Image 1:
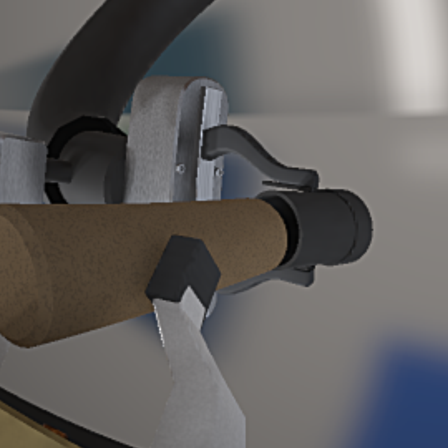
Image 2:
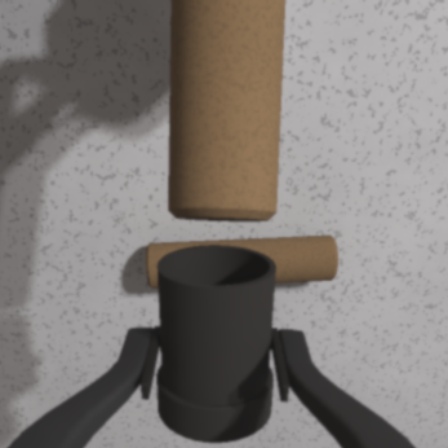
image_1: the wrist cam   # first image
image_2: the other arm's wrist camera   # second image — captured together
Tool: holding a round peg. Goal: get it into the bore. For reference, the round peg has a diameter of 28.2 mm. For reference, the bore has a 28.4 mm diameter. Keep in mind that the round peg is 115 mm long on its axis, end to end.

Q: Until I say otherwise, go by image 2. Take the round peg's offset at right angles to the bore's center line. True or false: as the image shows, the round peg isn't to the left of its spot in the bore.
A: True
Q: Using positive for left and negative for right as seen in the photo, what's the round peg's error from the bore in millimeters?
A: -1.2 mm
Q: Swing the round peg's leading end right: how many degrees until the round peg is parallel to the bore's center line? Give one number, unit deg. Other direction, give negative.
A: 0.7
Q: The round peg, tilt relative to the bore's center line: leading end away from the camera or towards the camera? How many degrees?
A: 18.7° towards
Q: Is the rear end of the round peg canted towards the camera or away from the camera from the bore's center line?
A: away
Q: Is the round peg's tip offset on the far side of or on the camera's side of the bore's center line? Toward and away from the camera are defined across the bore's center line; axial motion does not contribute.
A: far side
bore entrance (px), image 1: [271, 230]
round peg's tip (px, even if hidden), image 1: [254, 235]
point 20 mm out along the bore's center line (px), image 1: [234, 231]
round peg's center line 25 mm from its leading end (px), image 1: [221, 242]
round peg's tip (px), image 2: [221, 219]
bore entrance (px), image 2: [216, 264]
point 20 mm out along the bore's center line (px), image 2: [217, 188]
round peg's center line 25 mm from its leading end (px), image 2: [224, 119]
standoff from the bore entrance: 11.5 mm
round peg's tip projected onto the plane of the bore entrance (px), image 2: [221, 261]
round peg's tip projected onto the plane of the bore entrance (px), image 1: [275, 234]
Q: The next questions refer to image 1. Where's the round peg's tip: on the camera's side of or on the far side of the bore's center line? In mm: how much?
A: 1.9 mm to the camera's side
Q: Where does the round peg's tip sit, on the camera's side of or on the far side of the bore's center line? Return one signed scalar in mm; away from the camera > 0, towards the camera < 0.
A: -1.9
